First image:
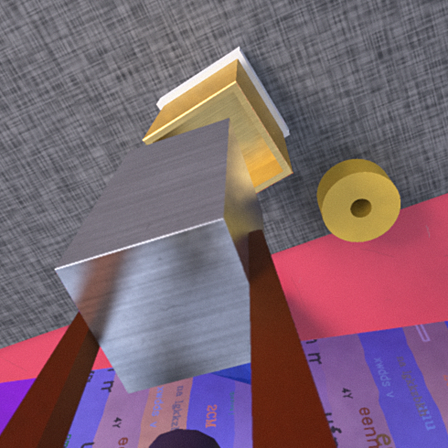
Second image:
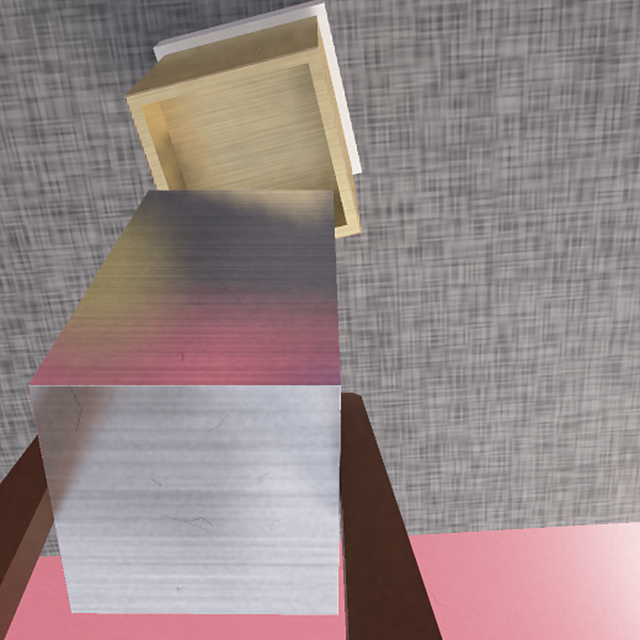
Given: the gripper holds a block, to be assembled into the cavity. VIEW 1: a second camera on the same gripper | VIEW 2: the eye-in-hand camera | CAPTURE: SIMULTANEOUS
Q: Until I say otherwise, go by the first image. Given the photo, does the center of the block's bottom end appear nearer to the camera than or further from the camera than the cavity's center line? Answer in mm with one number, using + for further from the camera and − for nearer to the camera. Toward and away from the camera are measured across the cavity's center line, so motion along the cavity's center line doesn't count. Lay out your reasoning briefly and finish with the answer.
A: The first image: leading end at (197,181), cavity at (218,157)
The second image: leading end at (244,274), cavity at (247,167)
Let g be the gap along the axis, d the offset away from the first image's camera, and s the offset to the right in the first image
s ≈ -6.0 mm
In the first image it looks 9.0 mm out along the axis: 0.35 g + 0.94 d + 0.04 s = 9.0
In the second image it looks 19.8 mm out along the axis: 0.29 g - 0.93 d - 0.23 s = 19.8
Solving: g = 43.3 mm, d = -6.3 mm
So: -6.3
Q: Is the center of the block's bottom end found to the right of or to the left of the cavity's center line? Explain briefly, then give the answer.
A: Leading end at (197,181), cavity at (218,157)
Gap along the axis ≈ 43.4 mm
Pushed straight in, it lands at (206,140)
Its miss has a component of 14.7 px to the left
Scale that way ≈ 2.43 px/mm
Offset = 14.7 / 2.43 = 6.0 mm
So: Left
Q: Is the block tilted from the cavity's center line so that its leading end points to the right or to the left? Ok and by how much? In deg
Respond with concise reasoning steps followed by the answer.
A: Leading end at (197,181)
50 mm back along its center line: (180,265)
If it were straight, that would be at (178,266)
The difference has a component of 2.4 px to the right
At about 4.33 px/mm, that's 2.4 / 4.33 = 0.6 mm
Its tail end leans asin(0.6 / 50) = 1° that way, so its leading end points to the left
So: Left, 1°
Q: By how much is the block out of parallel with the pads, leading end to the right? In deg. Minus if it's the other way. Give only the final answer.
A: -1
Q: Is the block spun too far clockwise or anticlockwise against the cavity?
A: clockwise
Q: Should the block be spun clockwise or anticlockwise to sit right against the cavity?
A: anticlockwise
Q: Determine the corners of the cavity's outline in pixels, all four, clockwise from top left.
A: (152,142), (233,91), (283,171), (205,215)
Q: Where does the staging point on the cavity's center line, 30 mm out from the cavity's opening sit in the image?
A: (214,185)
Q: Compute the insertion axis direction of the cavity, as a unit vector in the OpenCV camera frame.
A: [0.01, -0.43, 0.90]
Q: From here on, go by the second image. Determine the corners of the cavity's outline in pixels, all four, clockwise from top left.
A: (140,105), (308,63), (347,224), (192,260)
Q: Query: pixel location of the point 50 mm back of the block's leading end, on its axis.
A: (213,422)
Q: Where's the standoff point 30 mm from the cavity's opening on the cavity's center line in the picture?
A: (236,210)
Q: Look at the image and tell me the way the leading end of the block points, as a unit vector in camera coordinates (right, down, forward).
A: [0.02, -0.44, 0.90]
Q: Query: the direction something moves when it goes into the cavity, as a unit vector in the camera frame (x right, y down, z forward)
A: [0.00, -0.44, 0.90]
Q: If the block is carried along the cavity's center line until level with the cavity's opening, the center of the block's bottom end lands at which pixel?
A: (258,201)
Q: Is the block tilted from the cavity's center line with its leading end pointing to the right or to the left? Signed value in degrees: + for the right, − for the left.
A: +1
